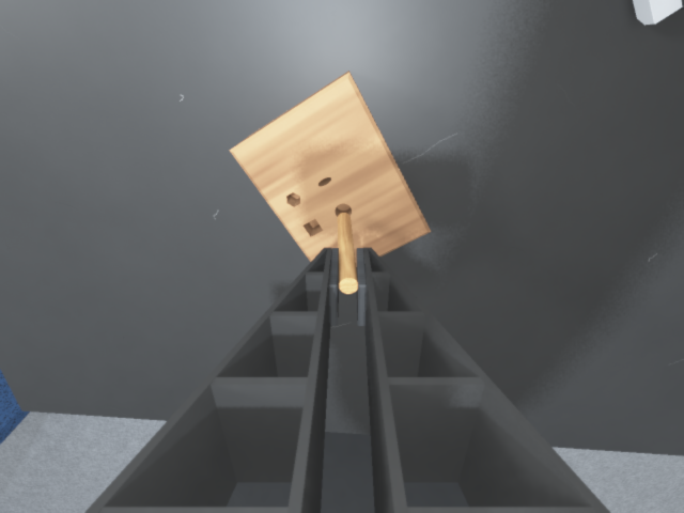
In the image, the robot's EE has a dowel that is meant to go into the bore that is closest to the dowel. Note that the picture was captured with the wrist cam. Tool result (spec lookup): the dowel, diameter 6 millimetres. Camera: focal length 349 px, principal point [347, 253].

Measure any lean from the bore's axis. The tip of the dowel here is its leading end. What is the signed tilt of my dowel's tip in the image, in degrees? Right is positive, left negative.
-2°
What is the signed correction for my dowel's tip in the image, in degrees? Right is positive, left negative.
2°
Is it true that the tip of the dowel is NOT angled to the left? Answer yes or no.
no
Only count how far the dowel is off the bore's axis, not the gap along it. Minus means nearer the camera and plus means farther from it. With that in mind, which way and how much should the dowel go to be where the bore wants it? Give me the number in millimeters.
-0.9 mm
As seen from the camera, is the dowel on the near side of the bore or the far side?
far
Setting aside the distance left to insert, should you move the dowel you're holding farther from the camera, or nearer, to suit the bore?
Nearer
